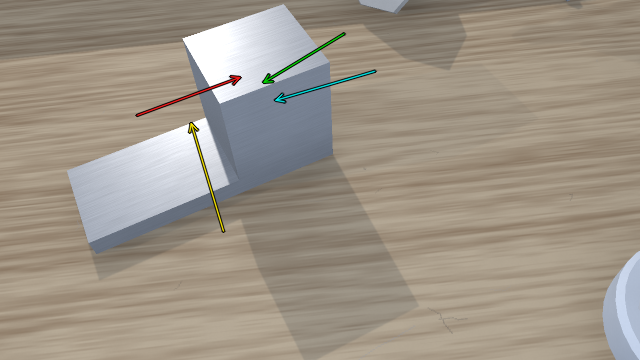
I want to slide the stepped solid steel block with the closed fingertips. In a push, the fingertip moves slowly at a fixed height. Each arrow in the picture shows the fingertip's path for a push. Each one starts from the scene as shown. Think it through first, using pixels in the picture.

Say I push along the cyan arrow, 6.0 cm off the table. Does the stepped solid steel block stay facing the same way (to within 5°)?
Center of mass: [241, 115]
Path: [374, 71] to [275, 100]
Looking along the push, its line passes 2.4 cm left of the center of mass.
Pushing on the left turns it clockwise.
Answer: No.

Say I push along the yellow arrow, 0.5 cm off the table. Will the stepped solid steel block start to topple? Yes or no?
Center of mass: [241, 115]
Path: [223, 231] to [191, 123]
The push is 0.5 cm up, and the edge of the base is 3.3 cm past the center of mass.
Tipping takes table friction over about 6.6, and most tables have less.
Answer: No
